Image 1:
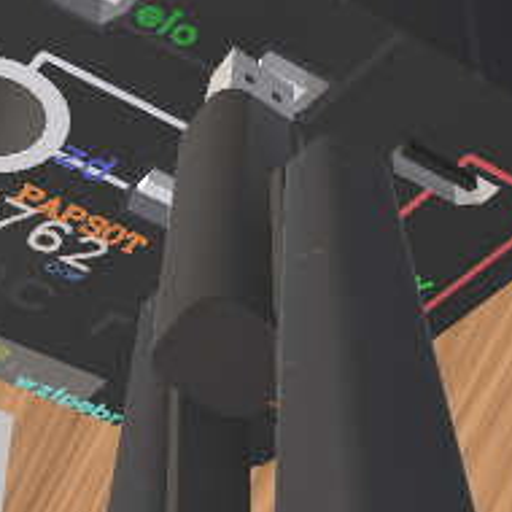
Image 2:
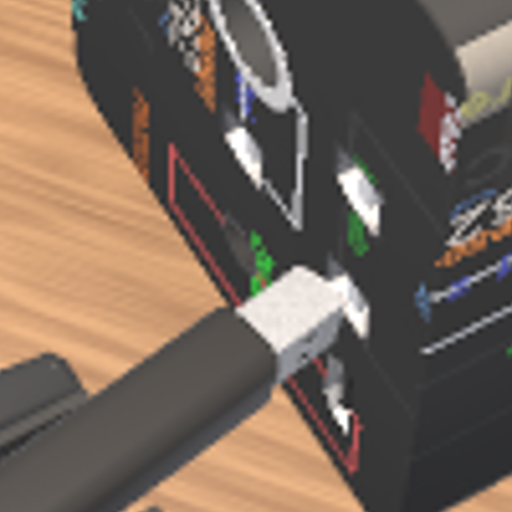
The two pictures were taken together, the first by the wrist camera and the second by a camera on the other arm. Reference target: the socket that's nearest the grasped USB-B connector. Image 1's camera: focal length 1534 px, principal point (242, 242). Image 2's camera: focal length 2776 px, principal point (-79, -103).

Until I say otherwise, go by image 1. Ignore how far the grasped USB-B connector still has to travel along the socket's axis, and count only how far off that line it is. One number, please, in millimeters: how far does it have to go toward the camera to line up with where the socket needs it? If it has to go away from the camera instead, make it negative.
-4 mm
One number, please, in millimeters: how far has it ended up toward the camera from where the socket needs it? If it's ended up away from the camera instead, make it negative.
+4 mm
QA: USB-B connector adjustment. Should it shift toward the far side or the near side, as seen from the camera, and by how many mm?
Far side, 4 mm
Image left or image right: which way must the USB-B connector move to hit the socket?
Image right
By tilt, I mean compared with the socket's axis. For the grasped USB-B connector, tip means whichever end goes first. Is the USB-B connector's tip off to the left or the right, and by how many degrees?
The right, 1.7°
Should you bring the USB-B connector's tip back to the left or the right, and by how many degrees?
The left, 1.7°
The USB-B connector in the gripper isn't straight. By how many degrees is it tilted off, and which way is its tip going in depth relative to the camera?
18.1°, tip away from the camera
